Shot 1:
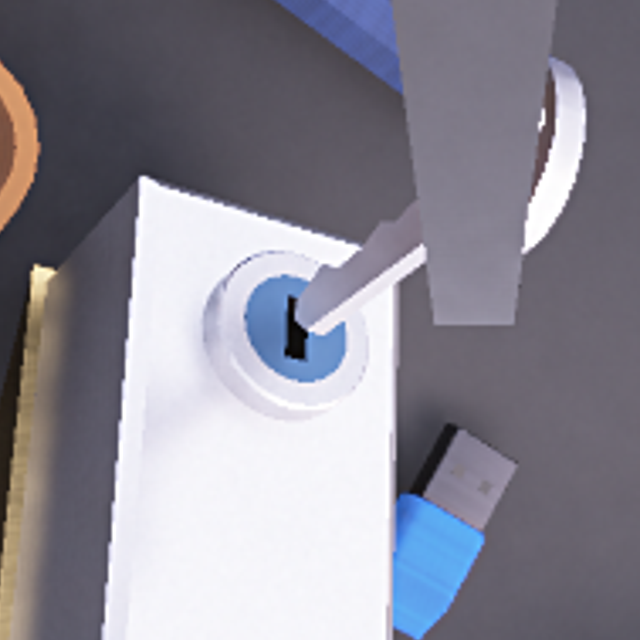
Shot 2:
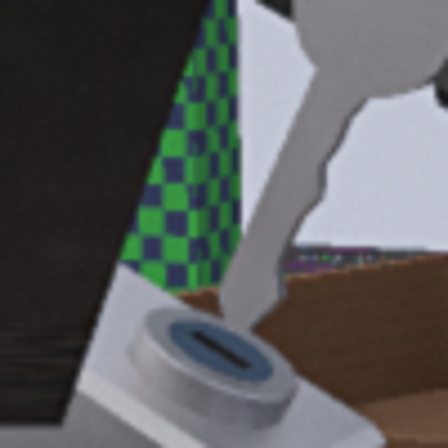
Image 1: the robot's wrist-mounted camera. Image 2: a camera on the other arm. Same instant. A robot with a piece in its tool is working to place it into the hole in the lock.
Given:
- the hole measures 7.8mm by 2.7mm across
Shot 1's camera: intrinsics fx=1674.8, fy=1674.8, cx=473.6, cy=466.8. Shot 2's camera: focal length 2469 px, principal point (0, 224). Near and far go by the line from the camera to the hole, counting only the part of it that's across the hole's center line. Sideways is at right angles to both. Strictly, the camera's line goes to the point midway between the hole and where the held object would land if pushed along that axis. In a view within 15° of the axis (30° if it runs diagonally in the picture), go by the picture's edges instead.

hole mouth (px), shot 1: (296, 328)
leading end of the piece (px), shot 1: (303, 313)
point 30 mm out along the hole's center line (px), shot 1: (436, 217)
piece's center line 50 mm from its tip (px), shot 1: (568, 112)
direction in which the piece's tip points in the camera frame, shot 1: [-0.55, 0.29, 0.79]
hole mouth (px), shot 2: (220, 350)
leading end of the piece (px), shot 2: (237, 329)
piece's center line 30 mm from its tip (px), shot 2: (341, 94)
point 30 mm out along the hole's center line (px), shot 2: (328, 120)
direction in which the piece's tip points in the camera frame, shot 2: [-0.35, 0.87, 0.35]
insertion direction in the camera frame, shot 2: [-0.36, 0.86, 0.36]
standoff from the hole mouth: 3.0 mm
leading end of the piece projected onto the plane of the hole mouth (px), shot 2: (226, 351)
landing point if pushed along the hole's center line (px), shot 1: (291, 323)
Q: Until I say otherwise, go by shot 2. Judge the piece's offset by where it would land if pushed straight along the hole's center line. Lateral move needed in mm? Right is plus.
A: -0.7 mm
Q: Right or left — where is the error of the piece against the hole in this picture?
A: Right
